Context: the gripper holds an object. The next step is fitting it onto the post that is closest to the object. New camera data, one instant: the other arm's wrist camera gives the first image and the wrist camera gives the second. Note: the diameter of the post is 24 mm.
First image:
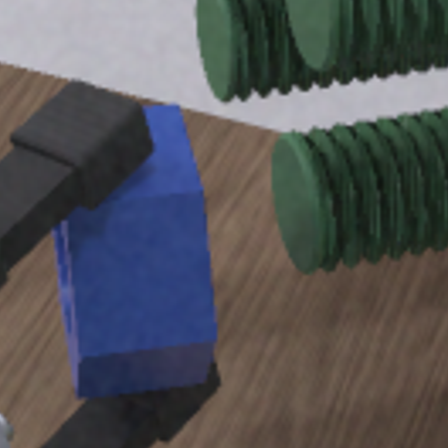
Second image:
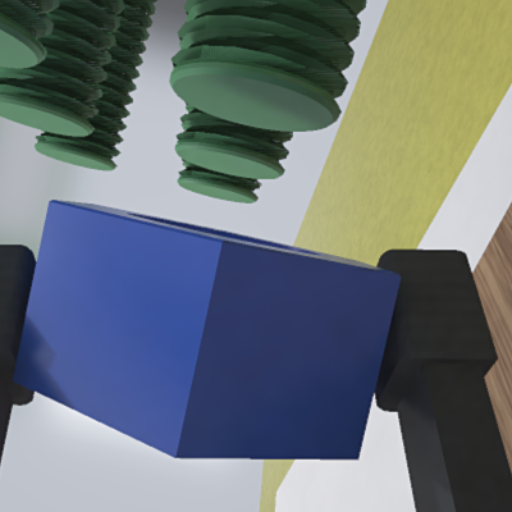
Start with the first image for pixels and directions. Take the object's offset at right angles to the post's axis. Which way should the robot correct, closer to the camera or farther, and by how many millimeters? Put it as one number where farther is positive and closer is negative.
+3.8 mm
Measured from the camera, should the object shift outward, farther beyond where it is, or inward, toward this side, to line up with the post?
Outward
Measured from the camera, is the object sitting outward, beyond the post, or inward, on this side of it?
Inward
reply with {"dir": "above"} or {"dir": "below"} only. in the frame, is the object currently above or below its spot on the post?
{"dir": "below"}
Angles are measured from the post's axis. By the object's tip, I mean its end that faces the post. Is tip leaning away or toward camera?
toward
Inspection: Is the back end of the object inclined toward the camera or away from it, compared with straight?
The back end is inclined 5° away from the camera.
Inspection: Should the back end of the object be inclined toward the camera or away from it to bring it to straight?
The back end should be inclined 5° toward the camera.
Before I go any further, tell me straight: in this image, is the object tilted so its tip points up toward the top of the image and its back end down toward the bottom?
No
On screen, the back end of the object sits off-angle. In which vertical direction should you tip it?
Down
